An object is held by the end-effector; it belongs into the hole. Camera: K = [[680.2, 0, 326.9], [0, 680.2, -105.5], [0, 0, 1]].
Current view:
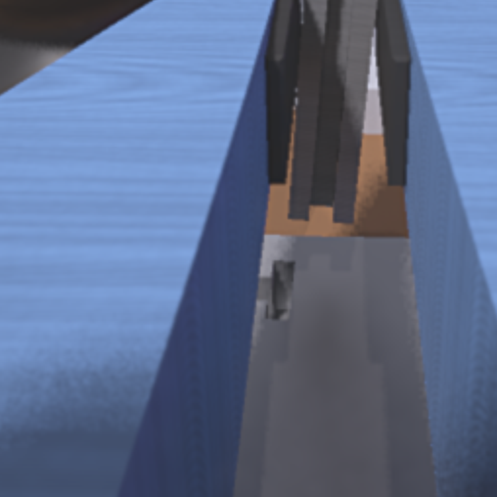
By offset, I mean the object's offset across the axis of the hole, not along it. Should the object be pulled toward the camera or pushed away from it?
pulled
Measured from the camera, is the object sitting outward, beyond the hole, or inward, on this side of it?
Outward
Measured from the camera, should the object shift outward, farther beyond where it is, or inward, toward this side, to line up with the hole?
Inward
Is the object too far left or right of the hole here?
right
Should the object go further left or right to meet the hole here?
left
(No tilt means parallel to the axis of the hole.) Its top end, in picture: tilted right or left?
right
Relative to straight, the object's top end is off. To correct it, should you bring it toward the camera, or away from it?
toward
